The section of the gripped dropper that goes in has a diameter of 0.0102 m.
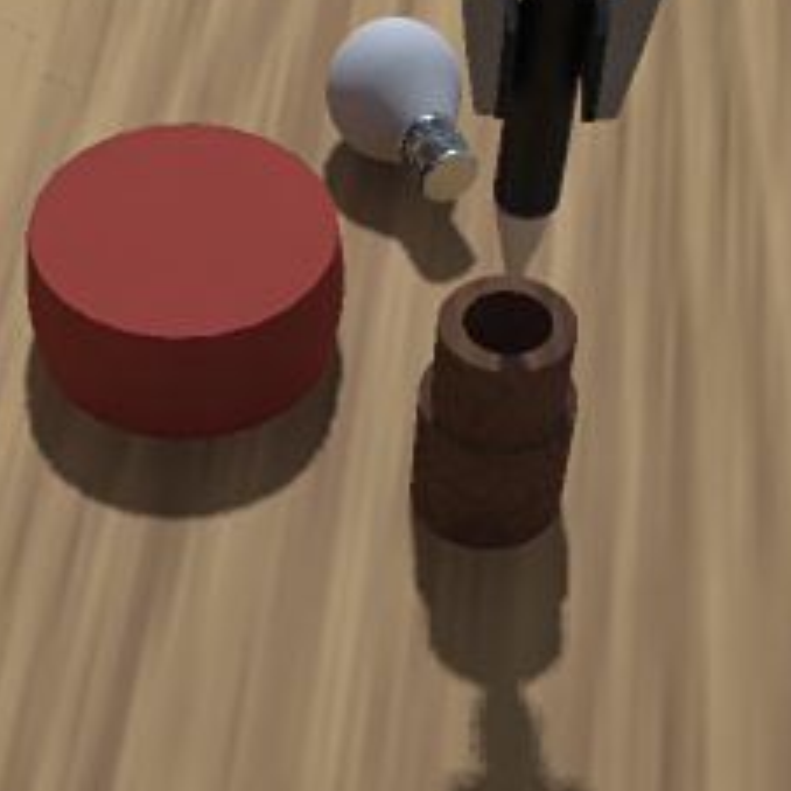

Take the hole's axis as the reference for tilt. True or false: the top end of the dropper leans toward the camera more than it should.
False
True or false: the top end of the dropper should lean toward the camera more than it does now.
True
